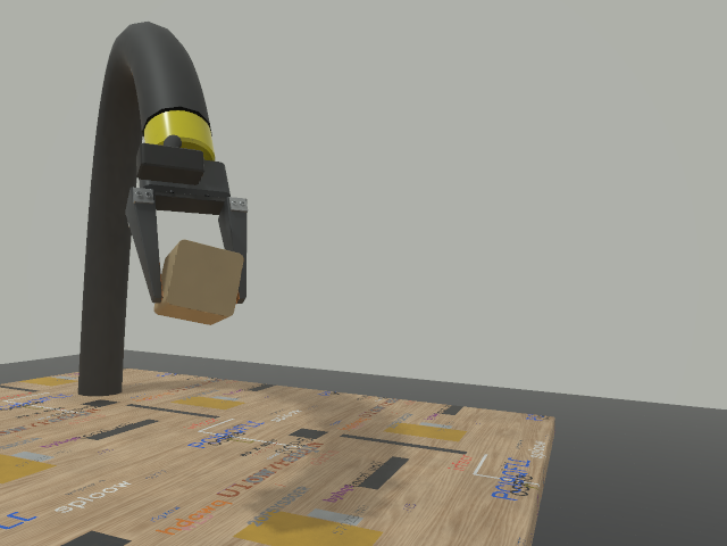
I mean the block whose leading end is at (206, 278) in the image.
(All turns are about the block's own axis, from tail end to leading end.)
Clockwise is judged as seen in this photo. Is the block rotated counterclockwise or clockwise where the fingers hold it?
clockwise
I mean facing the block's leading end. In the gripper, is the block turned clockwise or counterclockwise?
clockwise
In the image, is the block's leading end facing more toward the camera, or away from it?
toward
